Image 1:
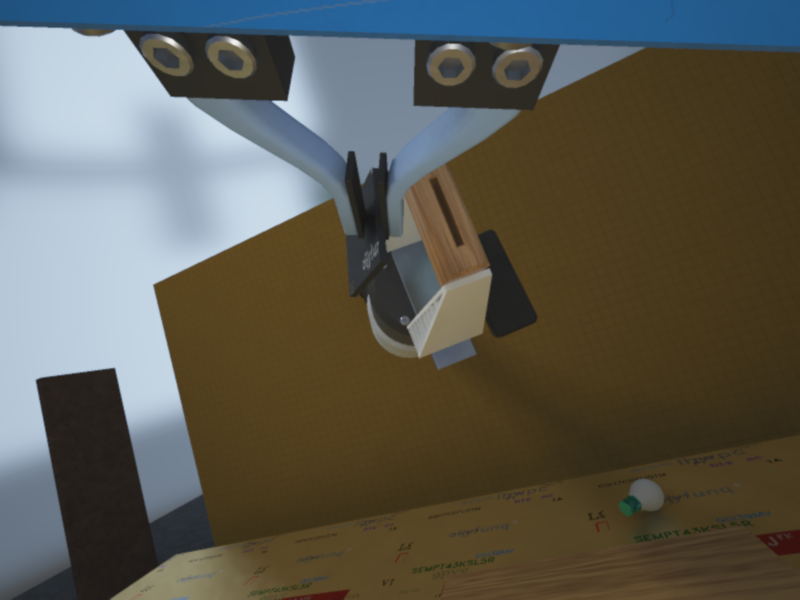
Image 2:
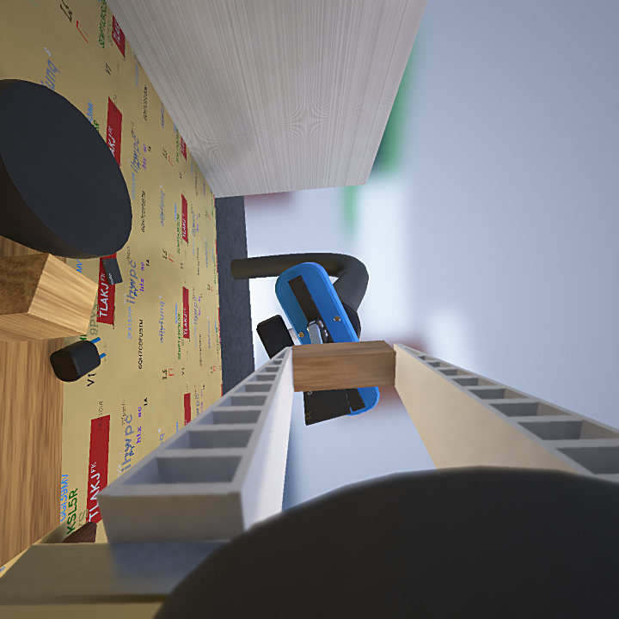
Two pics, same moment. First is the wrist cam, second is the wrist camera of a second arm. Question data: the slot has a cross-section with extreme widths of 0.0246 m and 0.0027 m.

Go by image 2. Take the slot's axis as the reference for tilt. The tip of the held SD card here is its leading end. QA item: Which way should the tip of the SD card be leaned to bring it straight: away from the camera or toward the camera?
The tip should be leaned 16° toward the camera.
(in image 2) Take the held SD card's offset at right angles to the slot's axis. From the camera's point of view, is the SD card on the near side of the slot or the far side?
The far side.
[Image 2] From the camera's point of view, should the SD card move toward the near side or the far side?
Toward the near side.
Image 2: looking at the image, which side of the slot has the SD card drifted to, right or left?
left
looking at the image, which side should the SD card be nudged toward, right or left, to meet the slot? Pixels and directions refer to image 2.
right
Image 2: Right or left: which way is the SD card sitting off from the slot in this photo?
left
